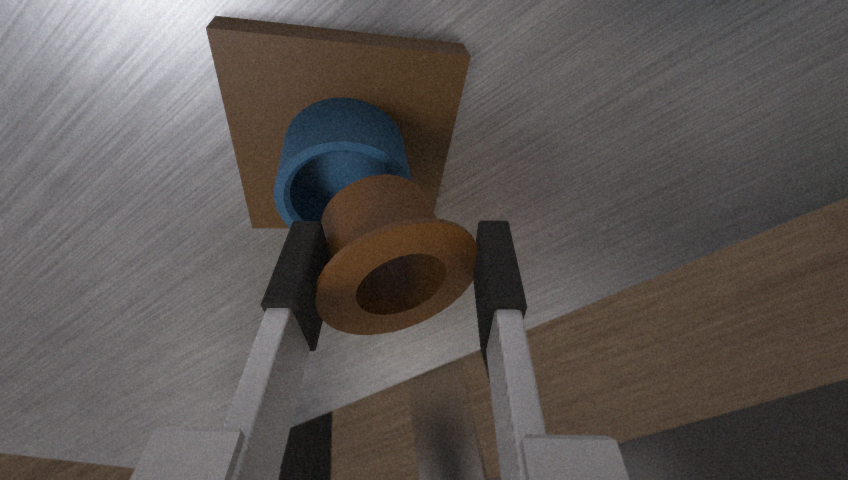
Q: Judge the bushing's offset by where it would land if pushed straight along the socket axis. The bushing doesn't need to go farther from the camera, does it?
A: Yes, it does.

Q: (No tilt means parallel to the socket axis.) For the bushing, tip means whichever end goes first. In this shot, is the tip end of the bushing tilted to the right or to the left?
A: It's tilted to the left.

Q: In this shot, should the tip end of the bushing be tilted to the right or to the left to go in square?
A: It should be tilted to the right.

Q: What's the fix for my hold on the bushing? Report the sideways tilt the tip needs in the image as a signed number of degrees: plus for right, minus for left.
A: 11.9°

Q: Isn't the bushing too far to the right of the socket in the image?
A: Yes
